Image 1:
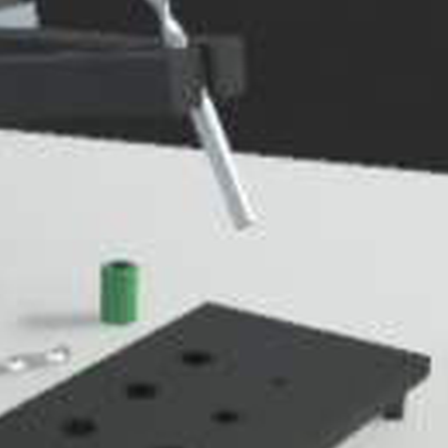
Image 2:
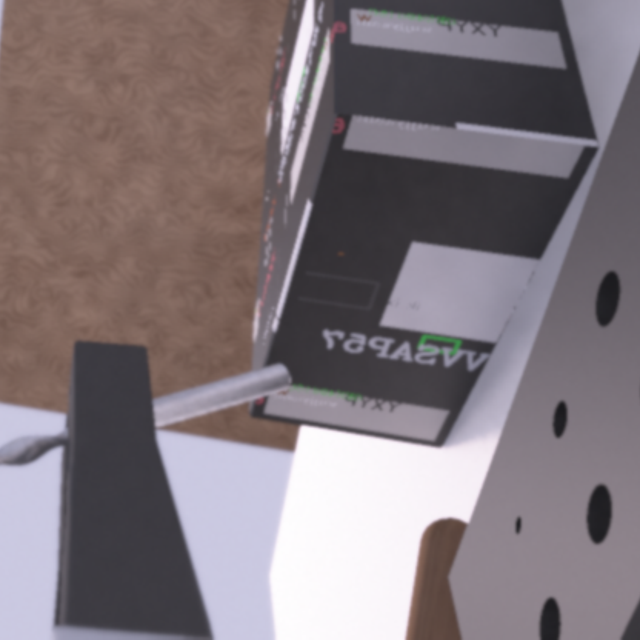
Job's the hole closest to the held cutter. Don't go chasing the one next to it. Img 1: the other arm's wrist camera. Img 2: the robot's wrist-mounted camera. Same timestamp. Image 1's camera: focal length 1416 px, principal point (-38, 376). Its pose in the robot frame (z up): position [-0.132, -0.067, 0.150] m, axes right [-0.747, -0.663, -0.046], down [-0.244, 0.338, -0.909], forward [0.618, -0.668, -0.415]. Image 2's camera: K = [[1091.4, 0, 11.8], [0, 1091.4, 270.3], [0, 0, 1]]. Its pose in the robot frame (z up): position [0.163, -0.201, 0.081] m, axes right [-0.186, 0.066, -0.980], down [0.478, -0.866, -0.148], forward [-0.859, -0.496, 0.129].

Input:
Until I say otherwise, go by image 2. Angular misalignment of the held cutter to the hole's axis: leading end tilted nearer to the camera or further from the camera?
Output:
Further
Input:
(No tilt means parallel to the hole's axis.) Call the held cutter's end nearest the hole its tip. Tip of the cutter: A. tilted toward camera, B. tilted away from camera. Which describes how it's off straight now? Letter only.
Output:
B
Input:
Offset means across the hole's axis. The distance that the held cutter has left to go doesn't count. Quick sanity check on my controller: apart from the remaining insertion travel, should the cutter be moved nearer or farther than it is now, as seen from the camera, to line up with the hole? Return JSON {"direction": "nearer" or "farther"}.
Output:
{"direction": "nearer"}
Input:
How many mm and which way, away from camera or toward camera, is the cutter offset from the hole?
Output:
3 mm away from the camera.
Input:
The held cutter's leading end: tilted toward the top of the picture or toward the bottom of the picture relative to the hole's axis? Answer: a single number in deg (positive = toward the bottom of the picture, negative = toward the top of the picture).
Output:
-22
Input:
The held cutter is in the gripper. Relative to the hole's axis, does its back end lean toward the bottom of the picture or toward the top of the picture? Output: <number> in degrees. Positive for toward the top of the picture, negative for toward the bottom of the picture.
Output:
-22
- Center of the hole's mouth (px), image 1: (225, 417)
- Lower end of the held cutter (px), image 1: (246, 226)
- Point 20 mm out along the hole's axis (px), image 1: (228, 331)
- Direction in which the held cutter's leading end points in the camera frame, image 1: [0.35, 0.94, -0.05]
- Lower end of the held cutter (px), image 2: (284, 376)
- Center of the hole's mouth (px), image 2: (560, 419)
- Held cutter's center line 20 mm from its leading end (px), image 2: (177, 406)
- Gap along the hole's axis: 43 mm
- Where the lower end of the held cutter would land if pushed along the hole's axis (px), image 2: (553, 418)
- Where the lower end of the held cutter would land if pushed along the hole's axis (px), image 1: (239, 417)
